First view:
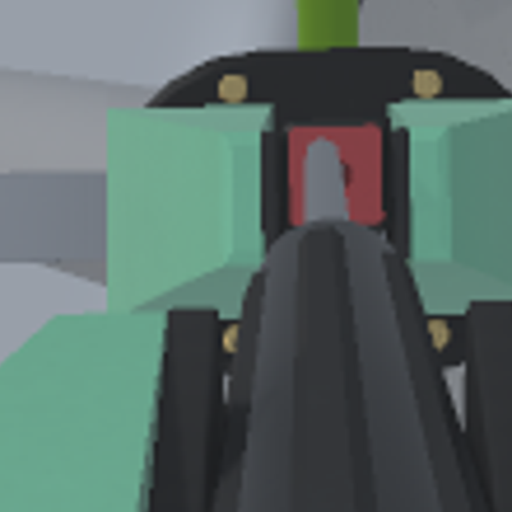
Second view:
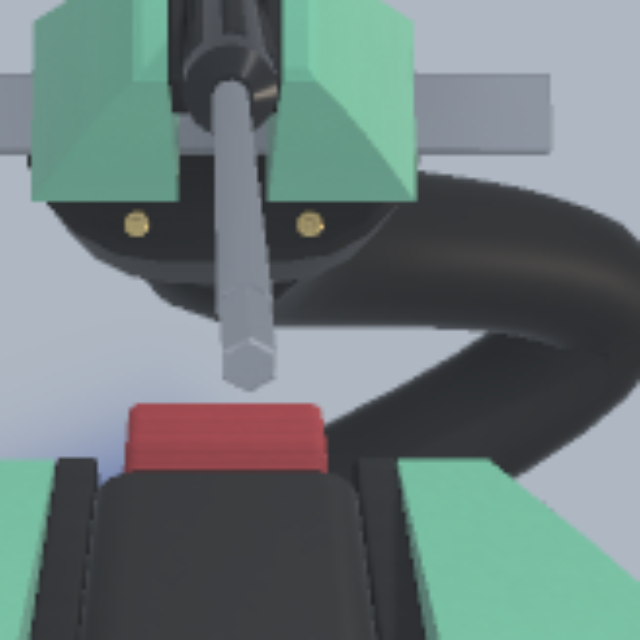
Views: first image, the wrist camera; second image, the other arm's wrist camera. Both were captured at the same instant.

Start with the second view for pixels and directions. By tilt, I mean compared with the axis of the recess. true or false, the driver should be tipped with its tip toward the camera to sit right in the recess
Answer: false
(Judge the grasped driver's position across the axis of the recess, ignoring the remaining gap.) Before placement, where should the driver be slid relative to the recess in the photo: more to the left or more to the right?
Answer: It should be slid more to the left.
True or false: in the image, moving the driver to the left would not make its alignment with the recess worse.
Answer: True
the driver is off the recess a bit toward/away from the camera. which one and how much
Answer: toward, 2 mm
